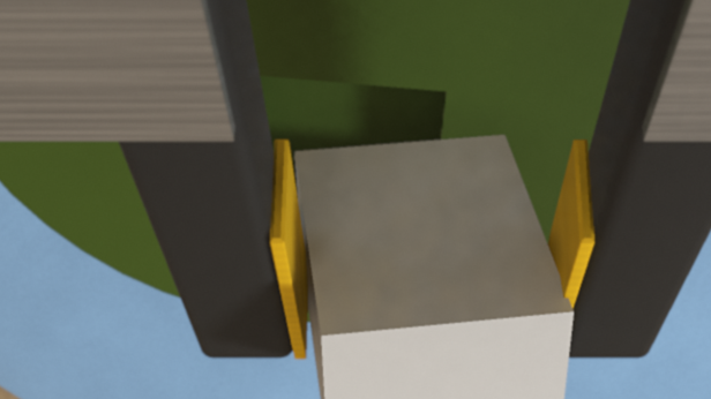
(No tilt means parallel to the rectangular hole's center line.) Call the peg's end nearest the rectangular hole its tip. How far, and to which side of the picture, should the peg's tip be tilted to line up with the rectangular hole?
10.2° to the right
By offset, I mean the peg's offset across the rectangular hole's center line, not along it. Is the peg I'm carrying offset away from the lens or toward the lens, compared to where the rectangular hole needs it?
It's offset toward the lens.
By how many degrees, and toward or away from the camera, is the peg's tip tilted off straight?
1.6 degrees, away from the camera.
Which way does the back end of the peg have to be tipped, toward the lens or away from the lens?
Away from the lens
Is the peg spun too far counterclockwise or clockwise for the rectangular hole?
Counterclockwise
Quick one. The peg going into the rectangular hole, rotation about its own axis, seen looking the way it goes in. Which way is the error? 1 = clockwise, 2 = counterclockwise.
2
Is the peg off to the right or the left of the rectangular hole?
It's off to the right.
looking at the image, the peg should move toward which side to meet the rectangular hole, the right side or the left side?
the left side
